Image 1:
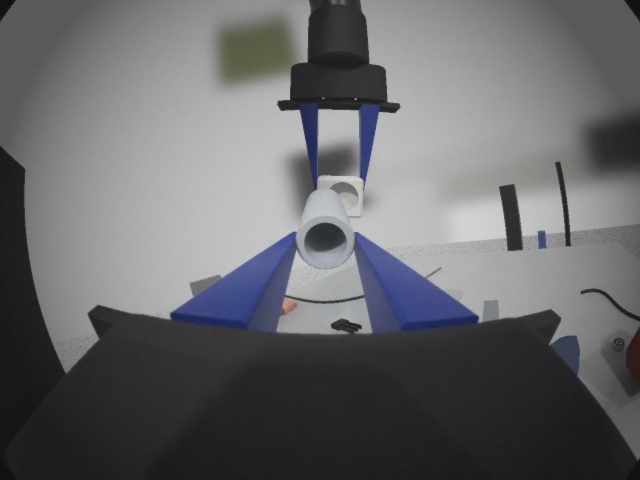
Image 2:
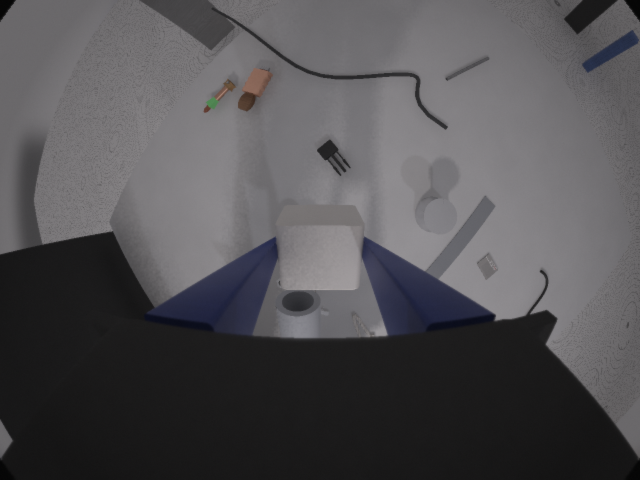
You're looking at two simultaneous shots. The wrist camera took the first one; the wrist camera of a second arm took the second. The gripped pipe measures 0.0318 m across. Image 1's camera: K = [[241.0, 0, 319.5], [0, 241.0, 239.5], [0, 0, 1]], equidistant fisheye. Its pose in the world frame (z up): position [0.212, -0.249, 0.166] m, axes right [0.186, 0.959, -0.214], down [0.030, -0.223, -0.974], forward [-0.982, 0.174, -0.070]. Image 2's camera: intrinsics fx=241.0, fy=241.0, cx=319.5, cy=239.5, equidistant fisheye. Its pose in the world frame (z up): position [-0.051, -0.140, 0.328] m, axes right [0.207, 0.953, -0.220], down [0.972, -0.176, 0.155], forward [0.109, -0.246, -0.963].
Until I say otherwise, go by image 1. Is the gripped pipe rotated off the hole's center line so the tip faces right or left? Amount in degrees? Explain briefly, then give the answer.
Tip at [324, 205]
50 mm back along its center line: [324, 221]
If it were straight, that would be at [323, 219]
The difference has a component of 0.9 px right
At about 1.47 px/mm, that's 0.9 / 1.47 = 0.6 mm
Its rear end leans asin(0.6 / 50) = 1° that way, so its tip points left
=> Left, 1°
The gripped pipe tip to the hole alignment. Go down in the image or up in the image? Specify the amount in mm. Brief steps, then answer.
Tip at [324, 205], hole at [342, 198]
Gap along the axis ≈ 24.1 mm
Pushed straight in, it lands at [324, 201]
Its miss has a component of 3.3 px down in the image
Scale that way ≈ 1.01 px/mm
Offset = 3.3 / 1.01 = 3.3 mm
=> Up, 3.3 mm
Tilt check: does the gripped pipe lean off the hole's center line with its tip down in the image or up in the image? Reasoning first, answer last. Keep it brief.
Tip at [324, 205]
50 mm back along its center line: [324, 221]
If it were straight, that would be at [323, 219]
The difference has a component of 2.5 px down in the image
At about 1.42 px/mm, that's 2.5 / 1.42 = 1.8 mm
Its rear end leans asin(1.8 / 50) = 2° that way, so its tip points up in the image
=> Up
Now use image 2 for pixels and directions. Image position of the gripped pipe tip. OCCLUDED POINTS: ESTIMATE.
[297, 300]
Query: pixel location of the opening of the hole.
[323, 274]
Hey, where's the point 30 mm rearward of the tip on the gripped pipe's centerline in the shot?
[300, 330]
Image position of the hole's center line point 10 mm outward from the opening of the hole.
[323, 287]
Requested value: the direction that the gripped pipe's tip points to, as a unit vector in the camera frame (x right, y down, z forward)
[-0.01, -0.90, -0.43]
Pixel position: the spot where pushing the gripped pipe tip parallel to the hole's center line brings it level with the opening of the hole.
[296, 271]
